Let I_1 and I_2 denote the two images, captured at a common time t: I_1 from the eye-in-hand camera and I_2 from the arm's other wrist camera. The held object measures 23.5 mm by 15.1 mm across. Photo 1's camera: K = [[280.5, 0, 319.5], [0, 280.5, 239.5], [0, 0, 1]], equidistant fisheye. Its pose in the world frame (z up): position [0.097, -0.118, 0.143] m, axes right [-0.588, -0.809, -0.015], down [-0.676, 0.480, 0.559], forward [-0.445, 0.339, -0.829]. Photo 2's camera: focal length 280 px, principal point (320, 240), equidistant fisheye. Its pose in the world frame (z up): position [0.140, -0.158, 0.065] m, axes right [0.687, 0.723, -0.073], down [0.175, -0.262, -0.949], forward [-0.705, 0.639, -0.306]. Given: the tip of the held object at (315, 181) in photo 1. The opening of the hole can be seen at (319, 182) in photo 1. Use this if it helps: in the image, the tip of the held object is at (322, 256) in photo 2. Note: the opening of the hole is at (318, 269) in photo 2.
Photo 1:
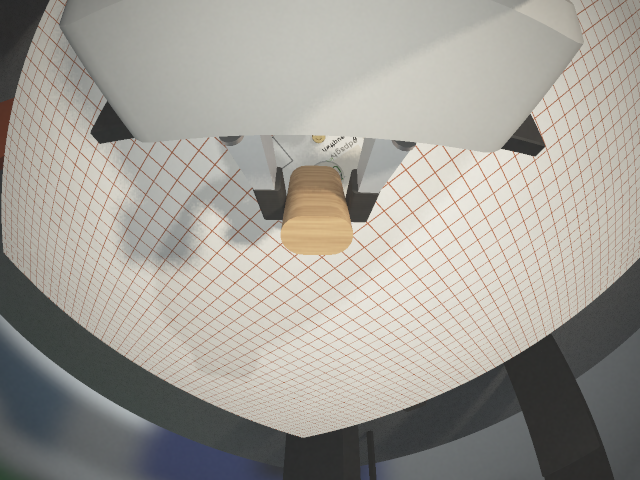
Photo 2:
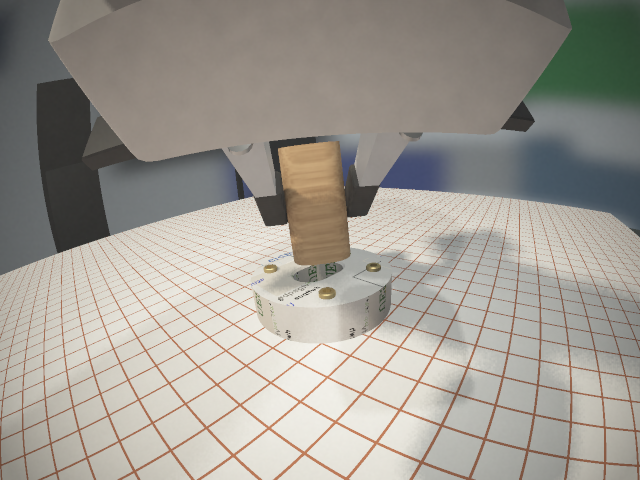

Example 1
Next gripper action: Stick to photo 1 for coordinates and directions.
Tilt the held object's rear end 2 degrees left, pivoting on its tip. Turn it 38 degrees counterclockwise, as seen from its rear end. Move the held object 2.0 mm right and 3.5 mm away from the camera. Then slide it straight in.

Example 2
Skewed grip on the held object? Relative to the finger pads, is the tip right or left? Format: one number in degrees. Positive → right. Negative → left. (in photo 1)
-2
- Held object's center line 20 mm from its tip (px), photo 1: (315, 200)
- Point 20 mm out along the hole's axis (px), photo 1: (318, 200)
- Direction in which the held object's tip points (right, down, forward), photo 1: [-0.03, -0.57, 0.82]
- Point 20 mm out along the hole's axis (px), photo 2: (314, 225)
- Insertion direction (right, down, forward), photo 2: [0.07, 0.95, 0.31]
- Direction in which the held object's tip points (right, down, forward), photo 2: [0.12, 0.95, 0.29]
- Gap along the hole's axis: 7.1 mm
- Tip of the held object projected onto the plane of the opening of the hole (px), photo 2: (323, 272)
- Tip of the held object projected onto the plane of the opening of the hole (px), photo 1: (315, 175)
